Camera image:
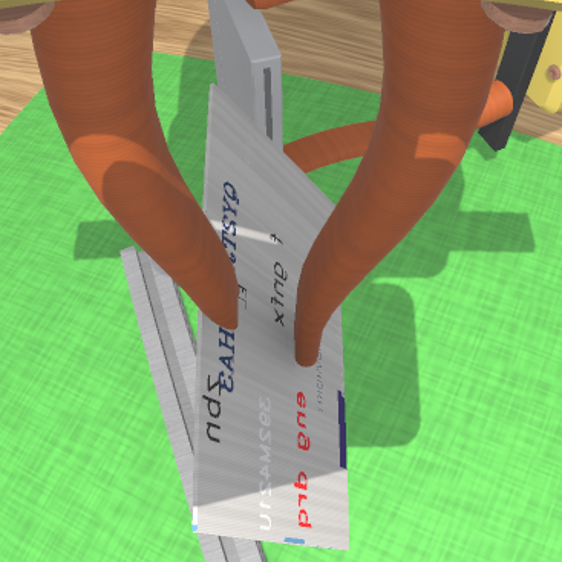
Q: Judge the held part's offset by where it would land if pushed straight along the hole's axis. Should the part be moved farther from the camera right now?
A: Yes
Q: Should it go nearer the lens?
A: No
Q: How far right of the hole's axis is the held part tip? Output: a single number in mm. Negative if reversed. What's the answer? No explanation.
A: 2
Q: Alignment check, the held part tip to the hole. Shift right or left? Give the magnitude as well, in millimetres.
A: Left, 2 mm
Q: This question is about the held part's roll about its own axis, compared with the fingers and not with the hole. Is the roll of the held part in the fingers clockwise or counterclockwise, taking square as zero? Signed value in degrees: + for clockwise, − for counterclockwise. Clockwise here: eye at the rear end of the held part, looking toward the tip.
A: -31.3
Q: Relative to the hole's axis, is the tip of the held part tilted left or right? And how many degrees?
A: Right, 16.3°
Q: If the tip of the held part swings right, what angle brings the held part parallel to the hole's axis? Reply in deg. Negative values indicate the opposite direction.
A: -16.3
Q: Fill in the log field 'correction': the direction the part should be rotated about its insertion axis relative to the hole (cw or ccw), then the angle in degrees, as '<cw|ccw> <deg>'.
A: cw 30.3
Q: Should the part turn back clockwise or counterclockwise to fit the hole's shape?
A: clockwise
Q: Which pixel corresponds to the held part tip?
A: [280, 150]
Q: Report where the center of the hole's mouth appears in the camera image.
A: [270, 153]
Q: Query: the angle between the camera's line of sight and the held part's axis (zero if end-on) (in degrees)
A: 52.4°
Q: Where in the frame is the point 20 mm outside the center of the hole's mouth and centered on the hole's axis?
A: [295, 219]
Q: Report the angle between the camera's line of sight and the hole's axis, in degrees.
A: 50.6°
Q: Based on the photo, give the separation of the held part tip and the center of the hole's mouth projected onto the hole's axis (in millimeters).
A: 3 mm
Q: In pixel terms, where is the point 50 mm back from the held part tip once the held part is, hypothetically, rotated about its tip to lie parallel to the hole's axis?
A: [354, 341]
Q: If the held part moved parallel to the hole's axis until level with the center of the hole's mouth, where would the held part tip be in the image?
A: [277, 142]
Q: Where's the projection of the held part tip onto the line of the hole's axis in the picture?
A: [273, 162]
